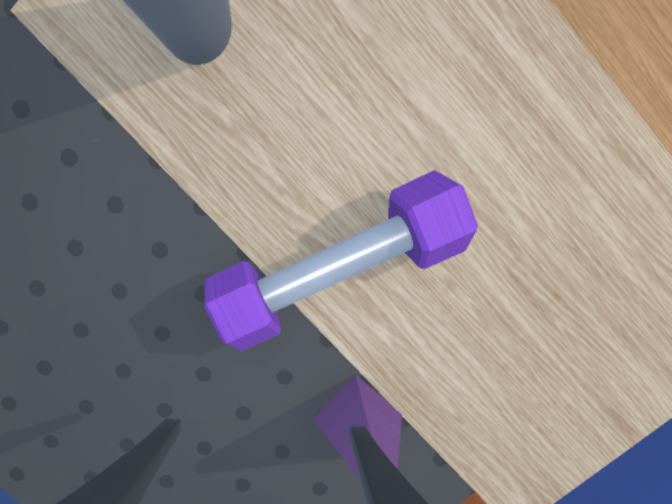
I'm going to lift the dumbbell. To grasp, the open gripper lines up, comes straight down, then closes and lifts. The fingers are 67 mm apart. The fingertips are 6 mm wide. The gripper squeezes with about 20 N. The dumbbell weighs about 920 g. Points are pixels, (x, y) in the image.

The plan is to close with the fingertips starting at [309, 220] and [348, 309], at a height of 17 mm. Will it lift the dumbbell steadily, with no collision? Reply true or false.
true
